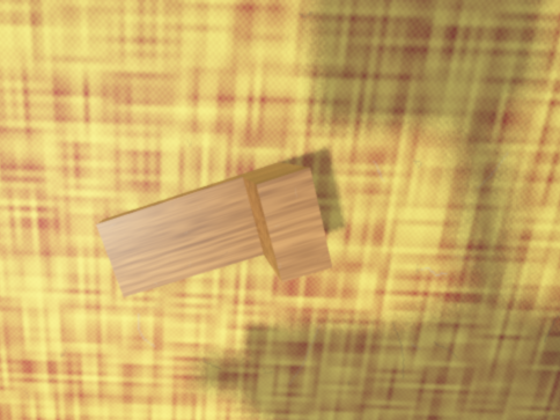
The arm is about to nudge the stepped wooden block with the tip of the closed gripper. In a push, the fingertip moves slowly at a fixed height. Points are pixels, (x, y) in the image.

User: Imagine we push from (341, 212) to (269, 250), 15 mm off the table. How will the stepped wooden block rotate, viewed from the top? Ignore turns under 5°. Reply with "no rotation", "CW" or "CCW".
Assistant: CW
